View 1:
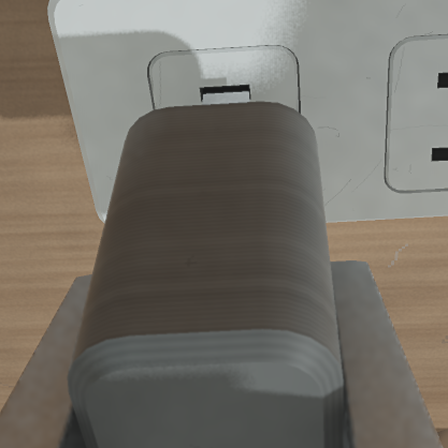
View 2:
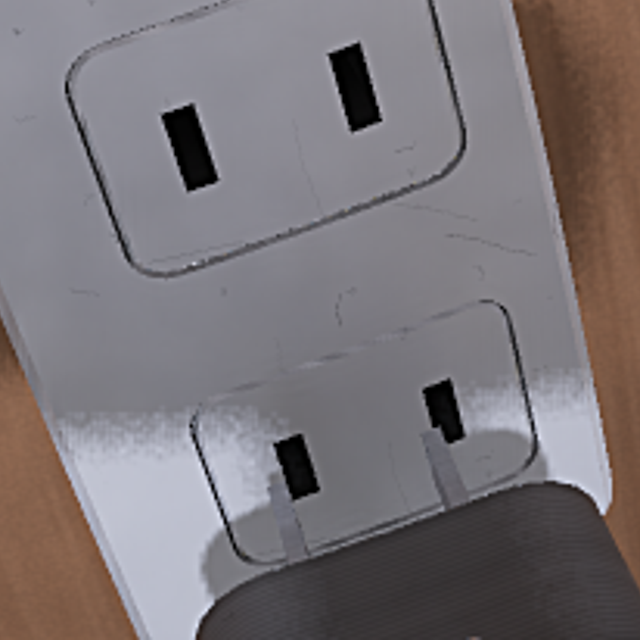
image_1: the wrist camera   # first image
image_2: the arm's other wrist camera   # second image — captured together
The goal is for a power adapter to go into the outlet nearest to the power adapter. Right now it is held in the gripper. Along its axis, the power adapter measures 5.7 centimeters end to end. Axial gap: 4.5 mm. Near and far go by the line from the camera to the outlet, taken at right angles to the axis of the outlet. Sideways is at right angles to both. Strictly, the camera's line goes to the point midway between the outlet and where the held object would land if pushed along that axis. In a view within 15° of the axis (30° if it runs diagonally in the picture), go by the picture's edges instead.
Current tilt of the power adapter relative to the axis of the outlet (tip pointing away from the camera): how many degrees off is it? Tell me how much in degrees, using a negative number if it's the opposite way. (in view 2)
0
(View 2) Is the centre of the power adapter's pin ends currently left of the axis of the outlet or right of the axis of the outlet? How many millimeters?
left, 1.9 mm
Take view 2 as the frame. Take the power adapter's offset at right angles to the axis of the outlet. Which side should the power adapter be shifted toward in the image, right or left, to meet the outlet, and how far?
Right, 1.9 mm
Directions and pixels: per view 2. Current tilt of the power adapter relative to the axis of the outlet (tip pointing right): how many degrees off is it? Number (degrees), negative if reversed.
1
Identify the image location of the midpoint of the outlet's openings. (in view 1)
(229, 131)
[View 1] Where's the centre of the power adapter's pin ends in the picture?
(230, 135)
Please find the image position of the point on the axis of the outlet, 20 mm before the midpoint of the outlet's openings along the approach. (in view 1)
(225, 211)
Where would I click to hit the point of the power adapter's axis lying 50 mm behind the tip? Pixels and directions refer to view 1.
(217, 406)
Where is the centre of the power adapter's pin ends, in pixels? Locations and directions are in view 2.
(360, 480)
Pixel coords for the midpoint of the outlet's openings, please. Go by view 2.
(371, 441)
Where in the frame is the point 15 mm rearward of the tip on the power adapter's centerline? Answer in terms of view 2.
(405, 608)
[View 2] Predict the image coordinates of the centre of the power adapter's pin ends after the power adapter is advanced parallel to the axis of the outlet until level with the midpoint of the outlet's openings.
(346, 445)
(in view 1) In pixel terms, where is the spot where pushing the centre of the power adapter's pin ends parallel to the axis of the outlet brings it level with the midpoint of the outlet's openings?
(231, 119)
